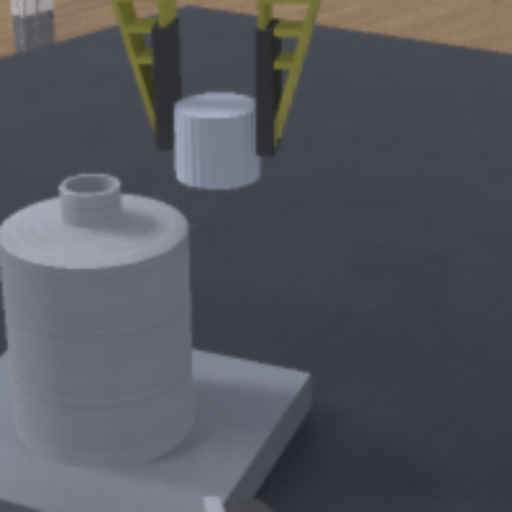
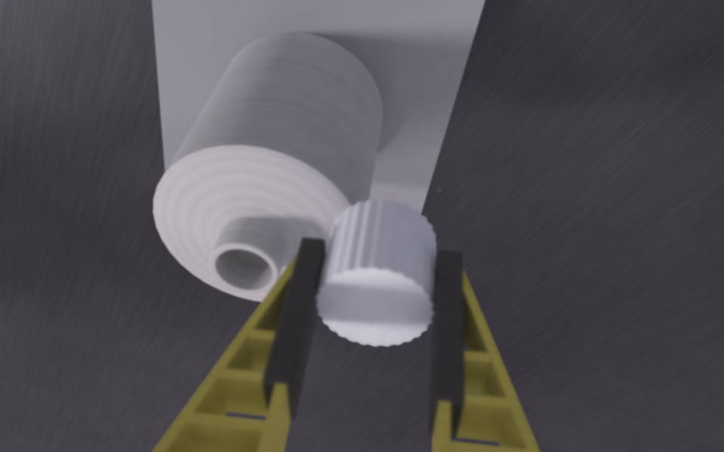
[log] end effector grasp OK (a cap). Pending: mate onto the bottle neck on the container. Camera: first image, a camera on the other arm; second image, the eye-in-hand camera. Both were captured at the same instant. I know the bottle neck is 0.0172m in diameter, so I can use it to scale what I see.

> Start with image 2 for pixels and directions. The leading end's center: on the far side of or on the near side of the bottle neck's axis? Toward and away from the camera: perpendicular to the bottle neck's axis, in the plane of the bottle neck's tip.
near side
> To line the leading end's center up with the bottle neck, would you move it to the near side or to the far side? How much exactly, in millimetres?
20.9 mm to the far side
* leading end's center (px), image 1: (218, 174)
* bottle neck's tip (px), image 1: (89, 184)
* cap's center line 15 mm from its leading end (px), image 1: (216, 123)
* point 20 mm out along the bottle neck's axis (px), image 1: (85, 116)
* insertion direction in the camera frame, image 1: [0.07, 0.94, 0.33]
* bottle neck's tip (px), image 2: (243, 270)
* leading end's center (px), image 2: (383, 239)
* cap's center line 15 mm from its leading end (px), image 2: (376, 289)
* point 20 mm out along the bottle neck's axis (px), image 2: (220, 335)
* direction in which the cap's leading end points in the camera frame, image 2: [0.11, -0.66, 0.74]
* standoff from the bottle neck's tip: 0.2 mm
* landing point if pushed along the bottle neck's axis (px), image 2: (383, 239)
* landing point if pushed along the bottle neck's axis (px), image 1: (218, 174)
